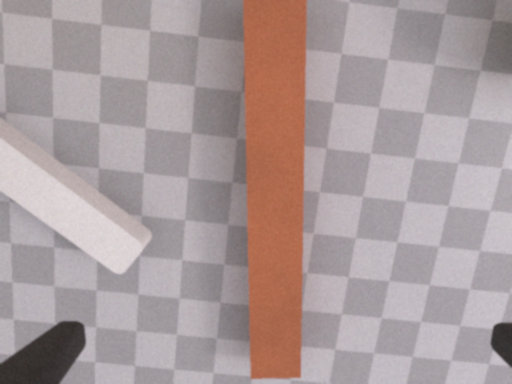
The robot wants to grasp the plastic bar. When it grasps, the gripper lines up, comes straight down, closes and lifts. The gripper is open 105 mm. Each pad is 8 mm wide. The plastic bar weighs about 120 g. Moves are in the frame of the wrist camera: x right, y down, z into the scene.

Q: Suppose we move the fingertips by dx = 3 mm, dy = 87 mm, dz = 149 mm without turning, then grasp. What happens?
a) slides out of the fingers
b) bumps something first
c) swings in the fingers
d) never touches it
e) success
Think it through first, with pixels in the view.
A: Open fingertips: (194, 380) and (354, 380)
Their height above the table: 8 mm
Way in: clear.
Between the pads: nothing. They close 7 mm to the side of it.
Answer: d

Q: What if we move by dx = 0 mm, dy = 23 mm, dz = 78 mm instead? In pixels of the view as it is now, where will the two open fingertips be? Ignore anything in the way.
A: (161, 319) and (386, 320)

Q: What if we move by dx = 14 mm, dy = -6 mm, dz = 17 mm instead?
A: (156, 292) and (501, 293)

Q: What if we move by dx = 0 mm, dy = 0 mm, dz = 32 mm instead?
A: (127, 298) and (433, 299)

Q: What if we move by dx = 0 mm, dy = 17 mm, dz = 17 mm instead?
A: (112, 368) and (457, 368)
